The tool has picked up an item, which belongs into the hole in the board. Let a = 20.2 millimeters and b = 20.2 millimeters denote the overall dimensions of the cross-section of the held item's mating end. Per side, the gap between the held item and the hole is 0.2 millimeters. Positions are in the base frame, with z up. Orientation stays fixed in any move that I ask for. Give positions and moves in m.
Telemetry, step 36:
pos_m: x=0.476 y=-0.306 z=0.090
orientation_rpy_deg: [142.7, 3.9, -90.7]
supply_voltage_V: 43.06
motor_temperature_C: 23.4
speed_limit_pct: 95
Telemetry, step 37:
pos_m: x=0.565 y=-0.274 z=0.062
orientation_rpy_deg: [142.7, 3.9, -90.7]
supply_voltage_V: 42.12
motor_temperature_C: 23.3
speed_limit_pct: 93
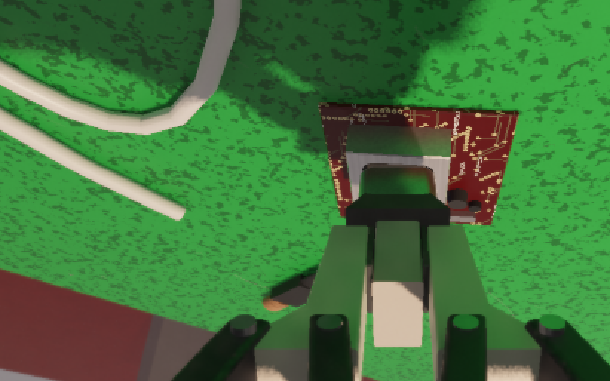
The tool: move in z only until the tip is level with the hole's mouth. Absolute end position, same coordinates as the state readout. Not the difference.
x=0.565 y=-0.274 z=0.052

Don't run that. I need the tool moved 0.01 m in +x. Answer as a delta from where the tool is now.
x=0.010 y=0.000 z=0.000
